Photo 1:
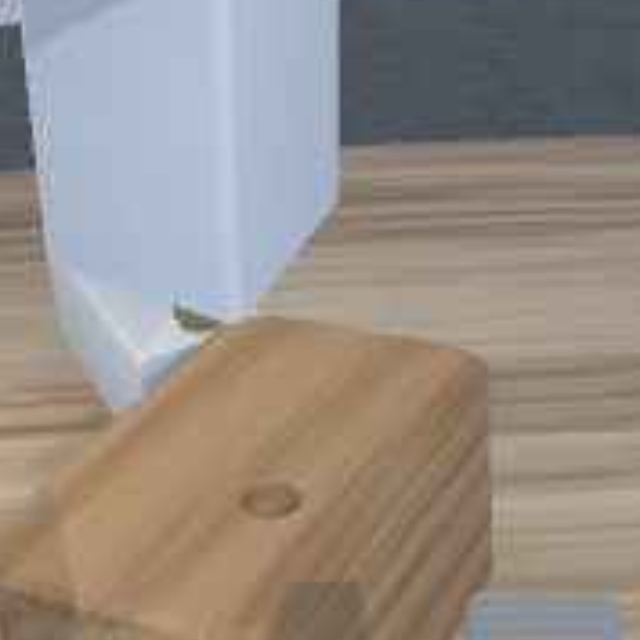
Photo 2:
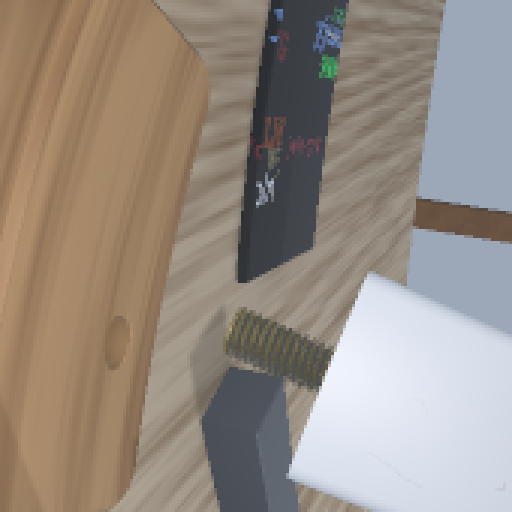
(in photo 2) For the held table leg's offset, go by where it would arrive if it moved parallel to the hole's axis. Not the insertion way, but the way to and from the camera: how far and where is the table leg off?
11.6 mm too close to the camera

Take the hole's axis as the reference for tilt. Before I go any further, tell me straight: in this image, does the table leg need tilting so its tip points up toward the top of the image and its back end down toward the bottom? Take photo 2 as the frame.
No

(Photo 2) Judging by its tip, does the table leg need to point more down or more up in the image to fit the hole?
down

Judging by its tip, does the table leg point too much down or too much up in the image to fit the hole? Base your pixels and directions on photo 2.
up

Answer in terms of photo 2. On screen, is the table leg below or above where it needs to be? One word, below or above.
above

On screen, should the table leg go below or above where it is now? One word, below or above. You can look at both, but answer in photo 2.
below

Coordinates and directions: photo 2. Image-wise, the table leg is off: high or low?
High

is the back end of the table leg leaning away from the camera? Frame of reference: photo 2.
yes
